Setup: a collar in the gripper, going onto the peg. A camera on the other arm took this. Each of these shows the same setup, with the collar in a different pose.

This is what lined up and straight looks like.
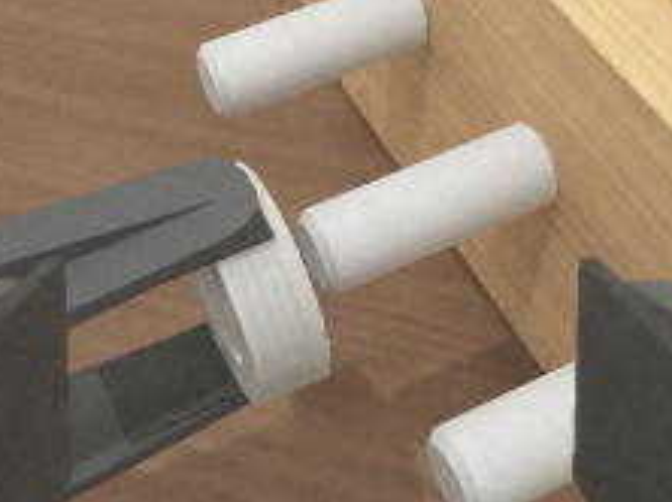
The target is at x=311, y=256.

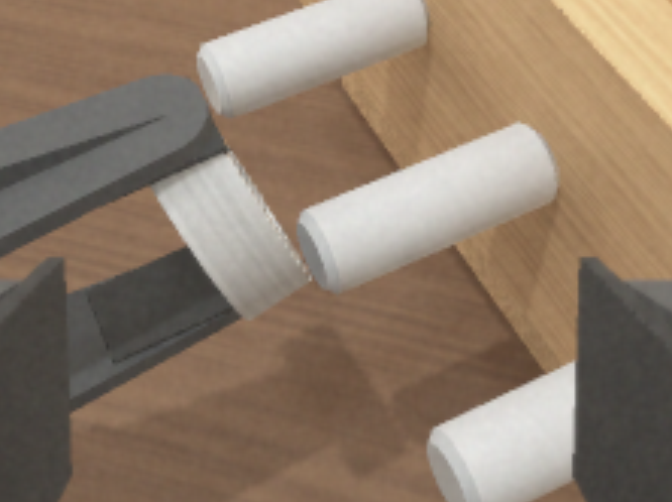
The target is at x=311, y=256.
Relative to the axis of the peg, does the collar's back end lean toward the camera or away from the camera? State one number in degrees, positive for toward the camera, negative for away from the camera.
-13.0
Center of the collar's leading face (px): x=248, y=181
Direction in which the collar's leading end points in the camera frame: [0.84, -0.54, 0.03]

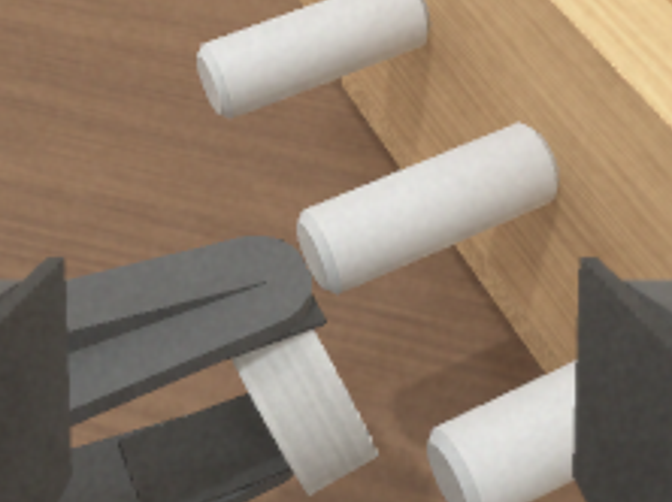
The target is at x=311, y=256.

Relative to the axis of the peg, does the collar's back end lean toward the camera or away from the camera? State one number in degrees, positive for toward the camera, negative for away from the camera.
-9.4
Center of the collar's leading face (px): x=318, y=346
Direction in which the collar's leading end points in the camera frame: [0.87, -0.47, 0.10]

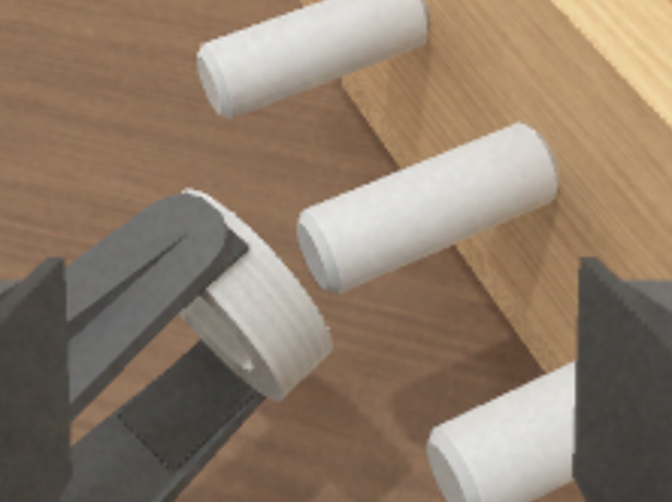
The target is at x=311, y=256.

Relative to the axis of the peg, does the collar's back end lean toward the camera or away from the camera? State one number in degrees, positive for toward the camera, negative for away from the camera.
+3.8
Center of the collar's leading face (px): x=256, y=272
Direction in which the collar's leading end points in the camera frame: [0.71, -0.63, 0.32]
